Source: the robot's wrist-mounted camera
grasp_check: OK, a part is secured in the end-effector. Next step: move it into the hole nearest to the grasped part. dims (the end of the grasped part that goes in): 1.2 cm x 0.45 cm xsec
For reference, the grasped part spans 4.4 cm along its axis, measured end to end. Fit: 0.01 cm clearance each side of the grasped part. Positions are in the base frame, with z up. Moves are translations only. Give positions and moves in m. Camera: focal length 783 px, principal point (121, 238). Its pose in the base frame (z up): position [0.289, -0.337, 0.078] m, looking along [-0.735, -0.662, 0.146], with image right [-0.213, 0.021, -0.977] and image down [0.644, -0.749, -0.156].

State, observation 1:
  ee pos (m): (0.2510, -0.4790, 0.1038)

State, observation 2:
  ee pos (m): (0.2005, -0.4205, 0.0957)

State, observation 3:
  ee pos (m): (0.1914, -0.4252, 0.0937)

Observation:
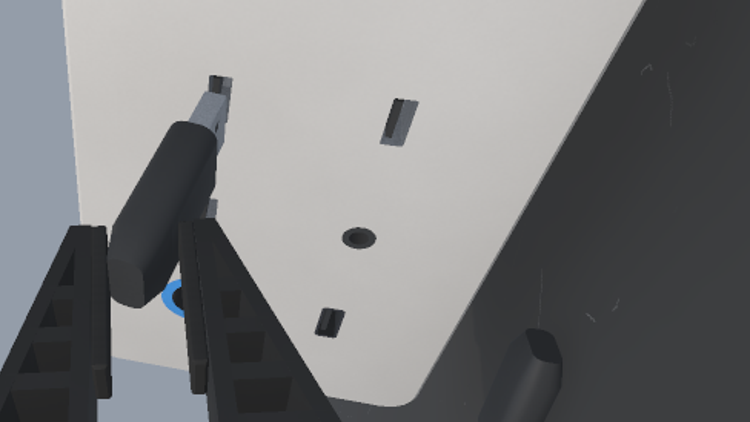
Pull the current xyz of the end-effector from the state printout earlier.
(0.1914, -0.4252, 0.0937)
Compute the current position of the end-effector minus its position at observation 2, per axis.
(-0.0091, -0.0047, -0.0020)
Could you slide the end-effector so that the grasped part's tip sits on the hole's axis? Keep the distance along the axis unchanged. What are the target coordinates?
(0.1908, -0.4286, 0.0940)
